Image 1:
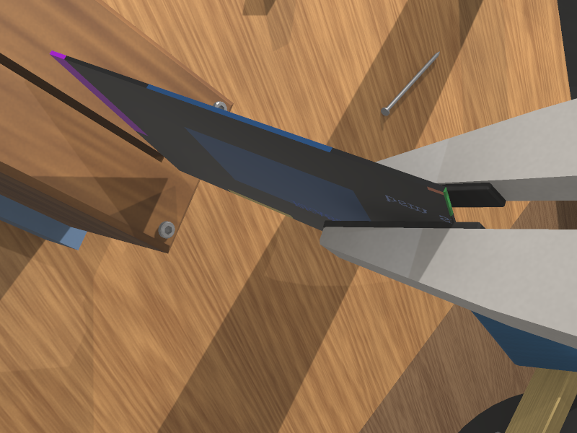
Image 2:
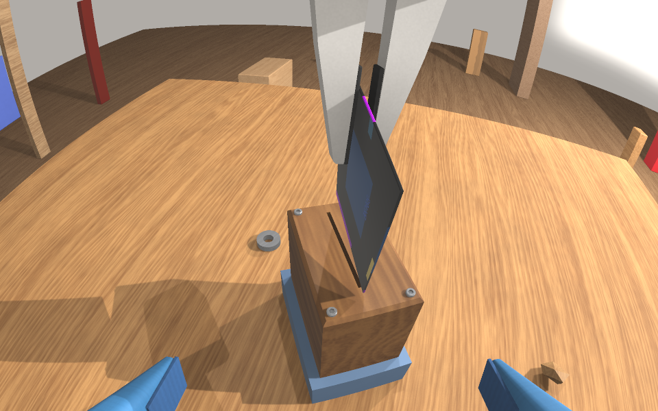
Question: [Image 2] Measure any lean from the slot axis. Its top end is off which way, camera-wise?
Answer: Toward the camera.
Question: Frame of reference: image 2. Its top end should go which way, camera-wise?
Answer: Away from the camera.
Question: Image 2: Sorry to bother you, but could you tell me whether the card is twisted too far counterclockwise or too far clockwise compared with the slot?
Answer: Clockwise
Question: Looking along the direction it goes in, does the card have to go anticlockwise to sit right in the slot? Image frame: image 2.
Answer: Yes
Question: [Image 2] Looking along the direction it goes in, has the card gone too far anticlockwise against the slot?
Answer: No
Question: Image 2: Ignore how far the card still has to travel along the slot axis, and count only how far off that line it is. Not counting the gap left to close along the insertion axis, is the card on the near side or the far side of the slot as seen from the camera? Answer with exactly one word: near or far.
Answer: near
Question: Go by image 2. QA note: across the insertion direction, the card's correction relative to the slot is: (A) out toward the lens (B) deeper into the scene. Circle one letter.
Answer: B
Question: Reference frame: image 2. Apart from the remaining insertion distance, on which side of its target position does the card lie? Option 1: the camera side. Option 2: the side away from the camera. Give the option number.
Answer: 1
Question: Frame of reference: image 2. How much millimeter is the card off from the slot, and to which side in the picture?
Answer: 3 mm to the right
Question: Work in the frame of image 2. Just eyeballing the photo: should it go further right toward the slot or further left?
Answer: It should go further left.
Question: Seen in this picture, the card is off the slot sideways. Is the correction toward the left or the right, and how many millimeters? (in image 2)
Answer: Toward the left, 3 mm
